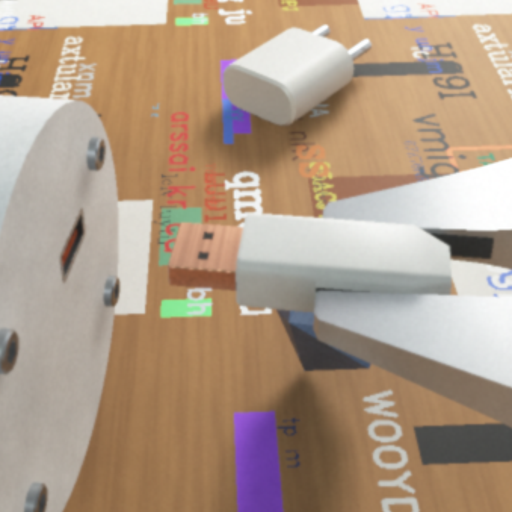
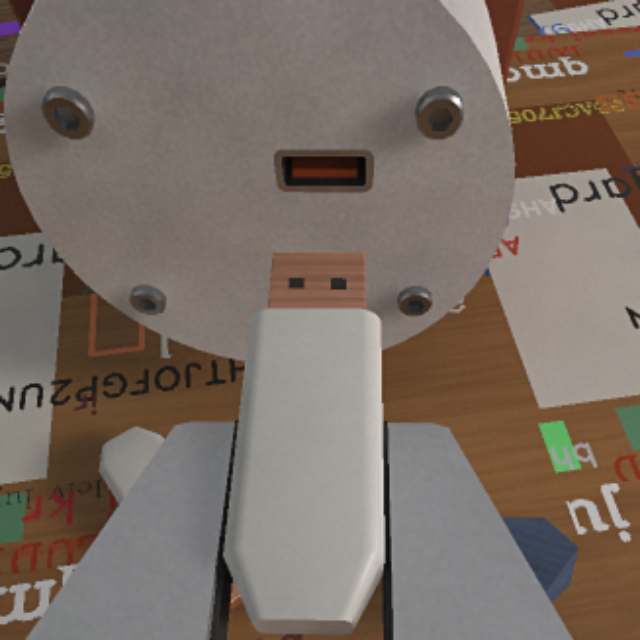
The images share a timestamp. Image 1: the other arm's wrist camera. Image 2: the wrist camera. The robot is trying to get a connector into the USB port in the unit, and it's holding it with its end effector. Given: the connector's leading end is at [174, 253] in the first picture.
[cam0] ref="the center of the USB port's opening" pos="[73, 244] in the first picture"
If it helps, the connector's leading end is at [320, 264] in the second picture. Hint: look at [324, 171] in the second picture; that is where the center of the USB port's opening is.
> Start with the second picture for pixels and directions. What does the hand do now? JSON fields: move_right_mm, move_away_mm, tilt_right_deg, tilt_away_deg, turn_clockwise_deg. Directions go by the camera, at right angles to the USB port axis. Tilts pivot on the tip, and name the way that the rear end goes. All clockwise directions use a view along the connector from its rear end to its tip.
{"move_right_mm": 0.0, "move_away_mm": 0.0, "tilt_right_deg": 0, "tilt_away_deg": 0, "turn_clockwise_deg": 0}
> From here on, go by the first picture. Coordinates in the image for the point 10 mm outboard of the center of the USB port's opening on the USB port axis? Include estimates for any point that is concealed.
[127, 249]
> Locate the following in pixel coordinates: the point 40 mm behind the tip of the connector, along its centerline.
[403, 271]
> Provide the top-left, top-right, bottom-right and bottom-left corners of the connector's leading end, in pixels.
[180, 221], [181, 240], [168, 286], [167, 266]
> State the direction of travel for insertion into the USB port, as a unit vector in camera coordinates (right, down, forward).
[-0.99, -0.06, 0.13]
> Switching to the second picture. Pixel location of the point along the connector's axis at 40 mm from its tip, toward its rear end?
[306, 551]
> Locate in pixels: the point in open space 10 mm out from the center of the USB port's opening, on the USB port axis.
[322, 218]
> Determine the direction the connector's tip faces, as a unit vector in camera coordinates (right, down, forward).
[0.01, -0.89, 0.46]
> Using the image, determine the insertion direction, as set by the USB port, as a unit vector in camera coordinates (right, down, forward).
[0.01, -0.89, 0.46]
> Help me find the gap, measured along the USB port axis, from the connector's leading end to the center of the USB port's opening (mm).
19 mm
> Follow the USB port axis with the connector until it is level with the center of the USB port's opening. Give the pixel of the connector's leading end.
[324, 171]
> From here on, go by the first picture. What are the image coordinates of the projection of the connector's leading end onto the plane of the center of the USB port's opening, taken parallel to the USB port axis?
[73, 244]
